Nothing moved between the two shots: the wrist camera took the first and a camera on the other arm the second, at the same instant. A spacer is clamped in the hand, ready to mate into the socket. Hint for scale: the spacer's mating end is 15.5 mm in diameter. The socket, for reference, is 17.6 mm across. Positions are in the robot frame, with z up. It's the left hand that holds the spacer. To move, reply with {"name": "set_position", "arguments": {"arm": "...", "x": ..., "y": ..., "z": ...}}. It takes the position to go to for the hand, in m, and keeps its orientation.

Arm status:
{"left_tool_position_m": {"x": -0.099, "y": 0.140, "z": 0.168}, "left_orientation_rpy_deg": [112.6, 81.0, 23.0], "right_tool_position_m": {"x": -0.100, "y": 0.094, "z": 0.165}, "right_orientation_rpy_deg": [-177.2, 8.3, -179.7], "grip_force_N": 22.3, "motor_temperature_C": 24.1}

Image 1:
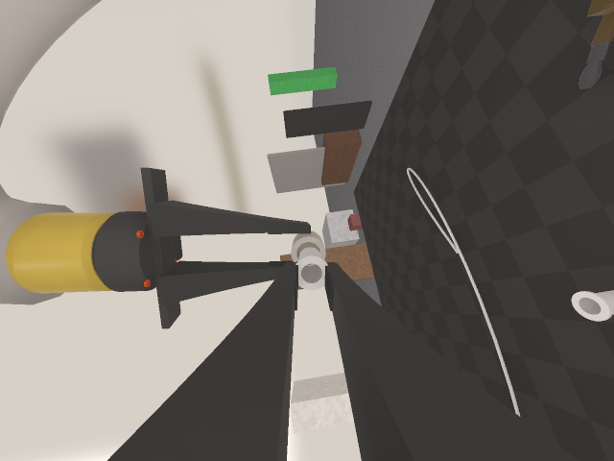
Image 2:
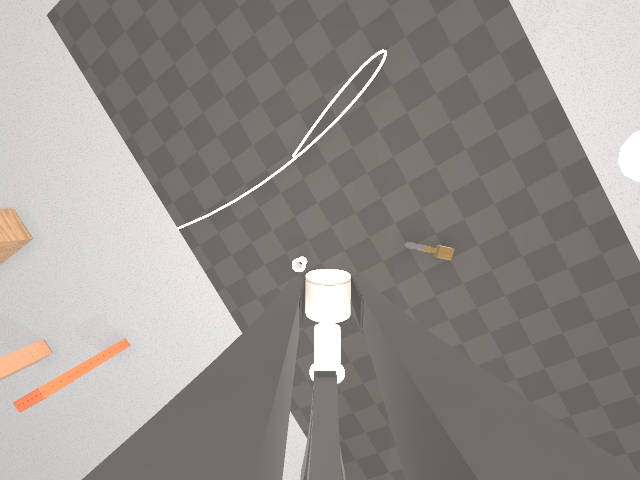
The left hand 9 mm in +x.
{"name": "set_position", "arguments": {"arm": "left", "x": -0.090, "y": 0.140, "z": 0.168}}
